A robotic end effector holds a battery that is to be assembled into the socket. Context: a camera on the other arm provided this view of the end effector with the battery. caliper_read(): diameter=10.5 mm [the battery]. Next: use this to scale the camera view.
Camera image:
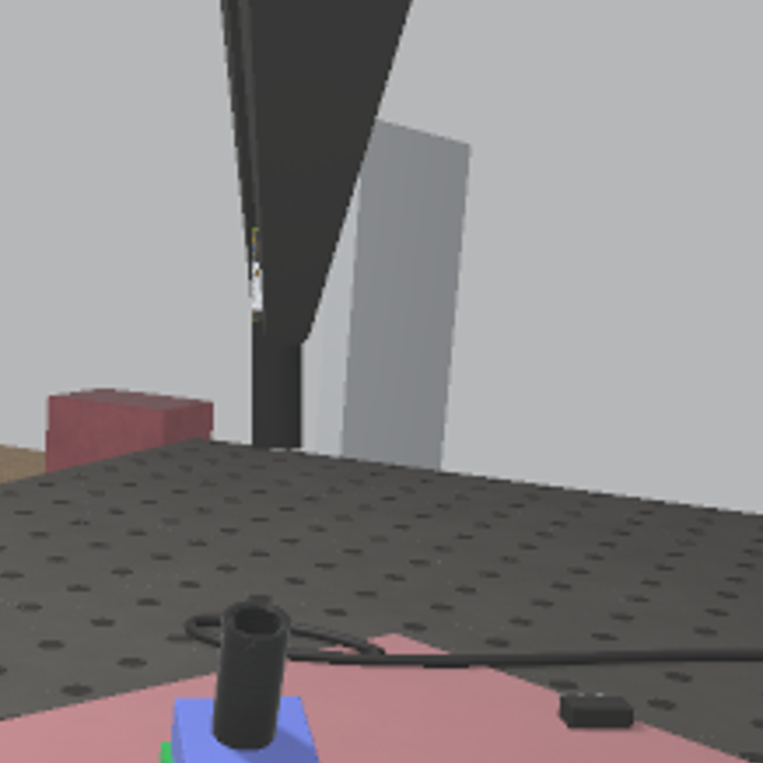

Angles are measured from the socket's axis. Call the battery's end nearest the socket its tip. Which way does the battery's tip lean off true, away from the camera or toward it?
Toward
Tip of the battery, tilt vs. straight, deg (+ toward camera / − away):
23.0°
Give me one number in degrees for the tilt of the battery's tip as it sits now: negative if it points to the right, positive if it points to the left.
-6.9°
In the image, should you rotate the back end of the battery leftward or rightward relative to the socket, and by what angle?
Rightward, 6.9°
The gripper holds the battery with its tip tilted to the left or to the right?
The tip is tilted to the right.
